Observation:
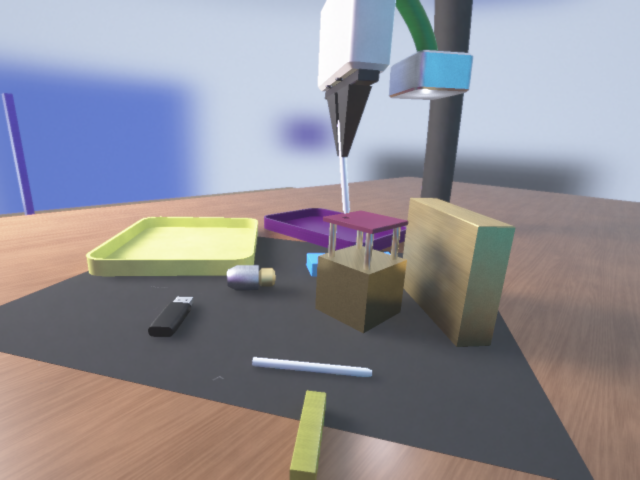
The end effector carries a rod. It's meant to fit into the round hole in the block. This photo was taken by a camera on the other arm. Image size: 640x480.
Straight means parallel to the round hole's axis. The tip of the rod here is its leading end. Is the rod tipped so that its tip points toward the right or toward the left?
Its tip points toward the right.
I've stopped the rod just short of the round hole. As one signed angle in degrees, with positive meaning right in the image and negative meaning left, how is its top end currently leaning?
-8°
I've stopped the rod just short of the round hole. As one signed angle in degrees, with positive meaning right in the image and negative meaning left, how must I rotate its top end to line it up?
8°
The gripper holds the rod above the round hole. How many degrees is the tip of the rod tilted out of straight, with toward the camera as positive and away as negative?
+19°
